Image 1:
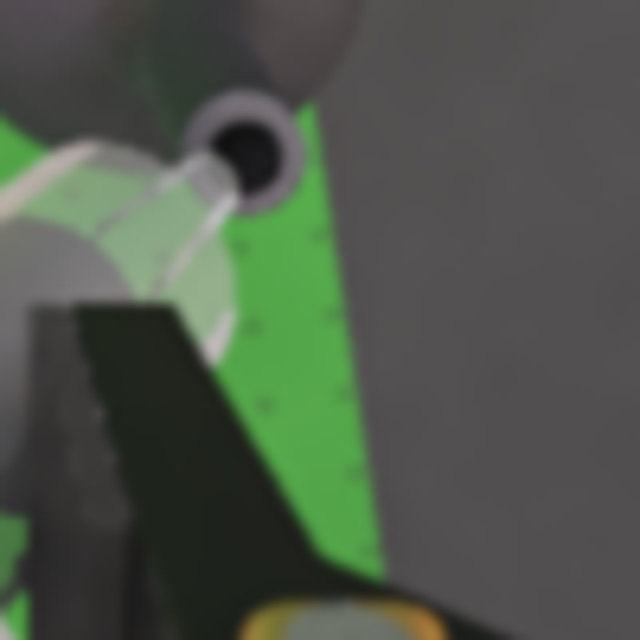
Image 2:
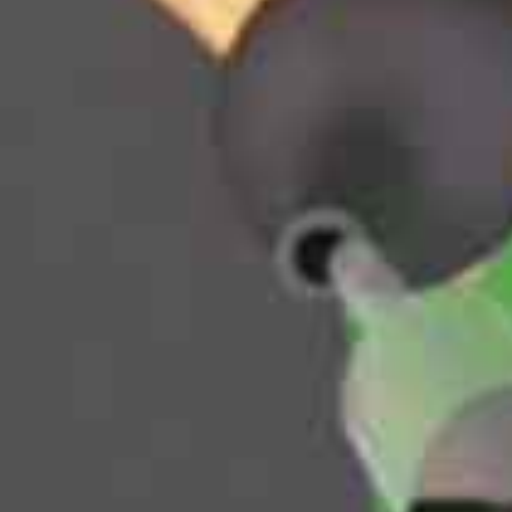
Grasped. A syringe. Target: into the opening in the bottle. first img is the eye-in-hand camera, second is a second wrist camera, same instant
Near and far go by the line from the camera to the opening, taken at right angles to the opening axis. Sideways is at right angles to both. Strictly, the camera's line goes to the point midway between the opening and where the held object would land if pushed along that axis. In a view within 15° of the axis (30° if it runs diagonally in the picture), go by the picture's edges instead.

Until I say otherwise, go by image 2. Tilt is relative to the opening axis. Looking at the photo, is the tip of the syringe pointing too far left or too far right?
It's pointing too far left.
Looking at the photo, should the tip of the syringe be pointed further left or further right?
It should be pointed further right.
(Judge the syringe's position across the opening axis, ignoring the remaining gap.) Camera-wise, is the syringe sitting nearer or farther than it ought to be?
nearer
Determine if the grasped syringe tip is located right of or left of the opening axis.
Right
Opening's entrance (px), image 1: [245, 157]
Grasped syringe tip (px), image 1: [208, 185]
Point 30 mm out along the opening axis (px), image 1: [358, 390]
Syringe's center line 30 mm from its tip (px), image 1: [58, 324]
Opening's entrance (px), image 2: [321, 256]
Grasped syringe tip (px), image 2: [351, 261]
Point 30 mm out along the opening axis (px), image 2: [251, 404]
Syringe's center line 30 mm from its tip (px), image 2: [480, 444]
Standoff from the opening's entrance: 3.1 mm
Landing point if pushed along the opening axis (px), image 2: [356, 249]
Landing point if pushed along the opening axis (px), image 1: [200, 166]
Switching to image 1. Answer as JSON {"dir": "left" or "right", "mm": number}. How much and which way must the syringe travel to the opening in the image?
{"dir": "right", "mm": 3.1}
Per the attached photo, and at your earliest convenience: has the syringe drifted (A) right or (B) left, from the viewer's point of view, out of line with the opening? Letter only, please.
B
